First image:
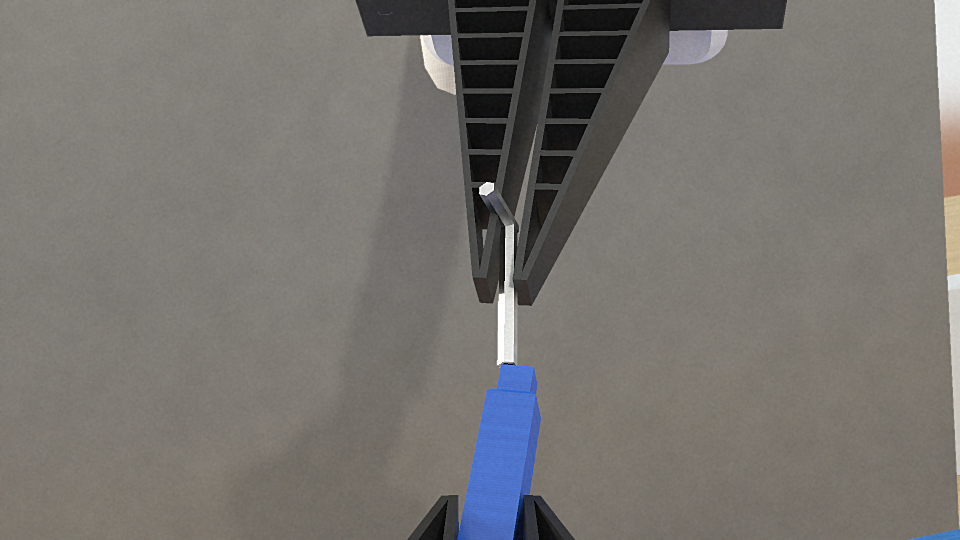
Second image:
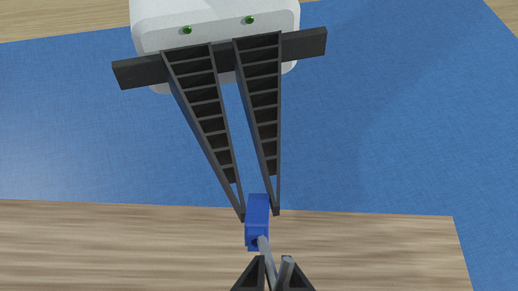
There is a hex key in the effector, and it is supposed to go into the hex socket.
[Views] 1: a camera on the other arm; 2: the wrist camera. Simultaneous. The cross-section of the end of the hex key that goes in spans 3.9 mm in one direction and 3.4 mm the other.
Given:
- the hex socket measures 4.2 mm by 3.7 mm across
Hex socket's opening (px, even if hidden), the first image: (519, 374)
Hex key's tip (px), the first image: (507, 367)
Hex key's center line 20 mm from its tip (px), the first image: (508, 285)
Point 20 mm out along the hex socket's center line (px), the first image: (533, 292)
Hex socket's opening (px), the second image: (255, 243)
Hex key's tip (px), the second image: (261, 239)
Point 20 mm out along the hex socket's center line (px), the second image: (253, 271)
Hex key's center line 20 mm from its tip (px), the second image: (269, 267)
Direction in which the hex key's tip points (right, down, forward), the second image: [-0.12, -0.27, 0.96]
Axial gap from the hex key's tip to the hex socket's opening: 0 mm
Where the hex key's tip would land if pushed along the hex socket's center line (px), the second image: (261, 238)
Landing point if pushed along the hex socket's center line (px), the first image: (507, 368)

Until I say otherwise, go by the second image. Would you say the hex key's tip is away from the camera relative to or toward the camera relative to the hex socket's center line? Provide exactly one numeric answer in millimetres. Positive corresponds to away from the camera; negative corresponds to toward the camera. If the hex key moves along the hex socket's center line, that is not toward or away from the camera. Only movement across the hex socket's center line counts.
-2

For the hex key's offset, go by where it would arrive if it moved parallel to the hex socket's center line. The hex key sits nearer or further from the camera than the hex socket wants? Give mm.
Nearer, 2 mm.

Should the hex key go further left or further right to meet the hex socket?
left

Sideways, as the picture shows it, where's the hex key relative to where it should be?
Too far right

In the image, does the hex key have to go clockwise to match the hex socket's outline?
No.

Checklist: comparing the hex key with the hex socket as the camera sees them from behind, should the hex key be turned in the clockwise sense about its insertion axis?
No
